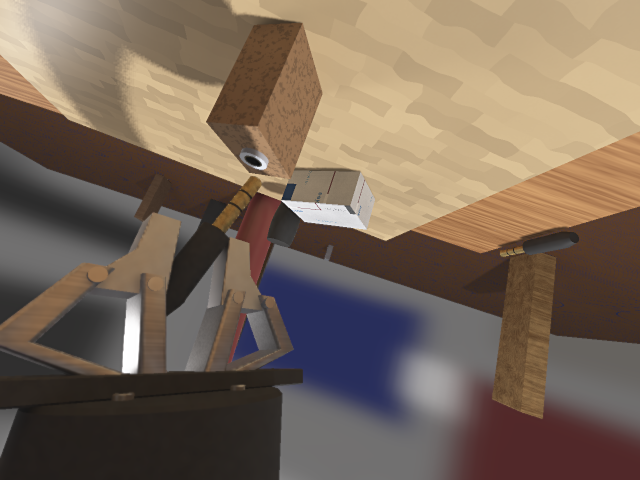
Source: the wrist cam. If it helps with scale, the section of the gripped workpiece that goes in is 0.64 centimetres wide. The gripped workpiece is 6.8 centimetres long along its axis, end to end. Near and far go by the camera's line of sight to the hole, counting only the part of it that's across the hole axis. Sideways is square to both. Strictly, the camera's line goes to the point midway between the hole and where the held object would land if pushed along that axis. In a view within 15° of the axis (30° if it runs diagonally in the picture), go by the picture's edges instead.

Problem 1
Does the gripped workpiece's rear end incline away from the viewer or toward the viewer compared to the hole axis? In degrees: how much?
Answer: 3° toward
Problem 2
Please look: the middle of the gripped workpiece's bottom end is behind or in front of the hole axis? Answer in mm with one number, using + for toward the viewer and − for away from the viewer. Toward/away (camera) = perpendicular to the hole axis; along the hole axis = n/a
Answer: 2.5
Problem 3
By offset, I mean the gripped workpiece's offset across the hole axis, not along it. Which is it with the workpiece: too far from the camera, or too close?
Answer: Too close to the camera, 2.5 mm.
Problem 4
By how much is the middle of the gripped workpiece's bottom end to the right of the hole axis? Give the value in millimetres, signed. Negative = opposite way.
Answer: 4.7
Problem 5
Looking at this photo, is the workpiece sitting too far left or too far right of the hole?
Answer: It's sitting too far right.
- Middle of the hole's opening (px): [253, 161]
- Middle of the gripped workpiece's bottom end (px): [257, 179]
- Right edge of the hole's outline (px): [260, 164]
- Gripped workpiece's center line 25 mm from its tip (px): [224, 222]
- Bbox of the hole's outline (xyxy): [246, 156, 260, 165]
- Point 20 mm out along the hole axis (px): [237, 199]
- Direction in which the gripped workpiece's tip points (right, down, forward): [0.48, -0.80, 0.36]
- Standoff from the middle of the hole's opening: 8.5 mm
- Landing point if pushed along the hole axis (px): [263, 163]
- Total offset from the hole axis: 5.3 mm
